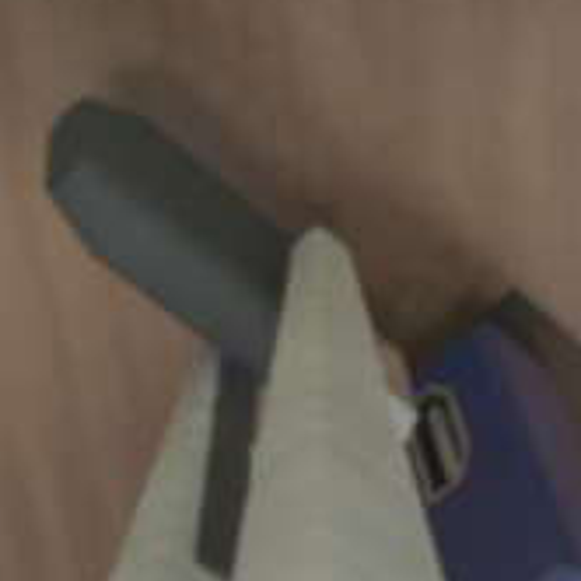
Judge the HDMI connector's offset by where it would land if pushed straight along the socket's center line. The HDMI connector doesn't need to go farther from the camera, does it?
Yes, it does.
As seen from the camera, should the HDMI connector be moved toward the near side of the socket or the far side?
far
